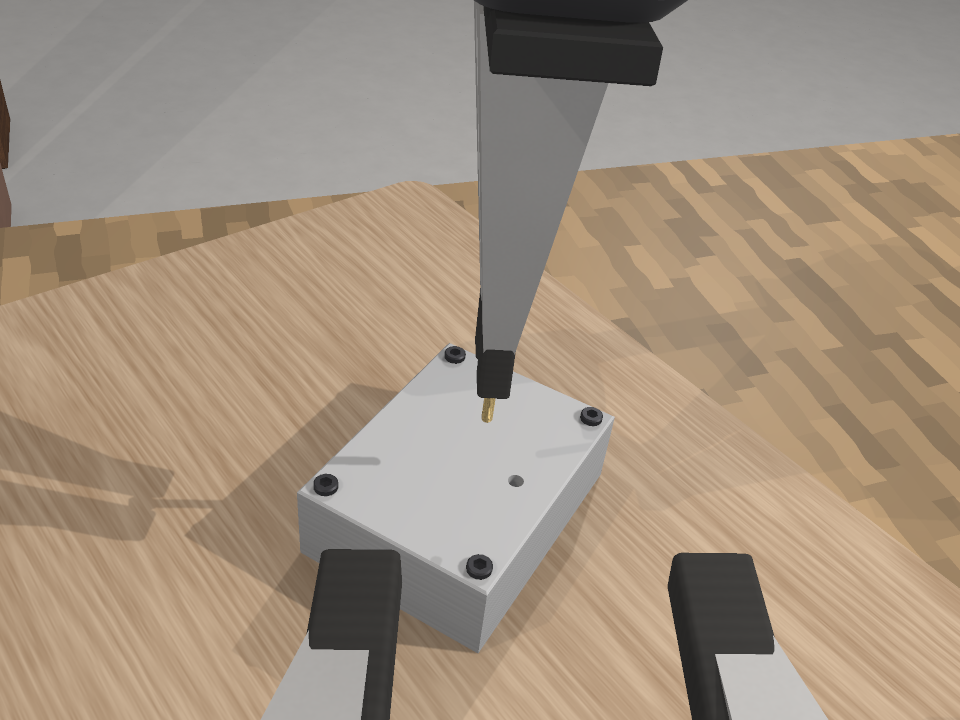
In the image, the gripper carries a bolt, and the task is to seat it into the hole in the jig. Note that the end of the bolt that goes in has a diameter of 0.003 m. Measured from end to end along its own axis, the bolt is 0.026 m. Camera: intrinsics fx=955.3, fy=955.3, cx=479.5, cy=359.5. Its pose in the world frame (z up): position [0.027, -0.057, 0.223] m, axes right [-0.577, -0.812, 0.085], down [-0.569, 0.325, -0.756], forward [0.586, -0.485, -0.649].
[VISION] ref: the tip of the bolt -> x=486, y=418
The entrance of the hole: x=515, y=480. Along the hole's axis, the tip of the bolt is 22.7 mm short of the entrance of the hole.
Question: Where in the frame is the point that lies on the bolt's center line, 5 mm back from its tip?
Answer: x=488, y=407
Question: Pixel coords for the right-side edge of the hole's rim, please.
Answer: x=523, y=482
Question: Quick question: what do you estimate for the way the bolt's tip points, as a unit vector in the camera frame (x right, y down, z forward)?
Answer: [-0.07, 0.59, 0.80]
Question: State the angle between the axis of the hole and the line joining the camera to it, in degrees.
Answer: 43
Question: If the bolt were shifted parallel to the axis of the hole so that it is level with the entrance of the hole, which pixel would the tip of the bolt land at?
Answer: x=479, y=477
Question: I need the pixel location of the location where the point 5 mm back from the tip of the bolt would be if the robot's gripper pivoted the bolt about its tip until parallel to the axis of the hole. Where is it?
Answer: x=488, y=404
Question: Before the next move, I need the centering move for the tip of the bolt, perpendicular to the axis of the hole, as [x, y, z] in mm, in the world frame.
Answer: [-6.4, -7.9, 0.0]
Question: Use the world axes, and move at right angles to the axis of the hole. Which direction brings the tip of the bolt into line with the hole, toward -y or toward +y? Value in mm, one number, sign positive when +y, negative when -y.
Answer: -8
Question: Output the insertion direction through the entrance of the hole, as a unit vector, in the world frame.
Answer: [0.00, 0.00, -1.00]
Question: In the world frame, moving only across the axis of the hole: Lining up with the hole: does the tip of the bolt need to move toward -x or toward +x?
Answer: -x
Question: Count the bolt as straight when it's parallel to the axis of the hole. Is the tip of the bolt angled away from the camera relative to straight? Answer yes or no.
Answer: yes
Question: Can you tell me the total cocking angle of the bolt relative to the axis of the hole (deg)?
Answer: 13
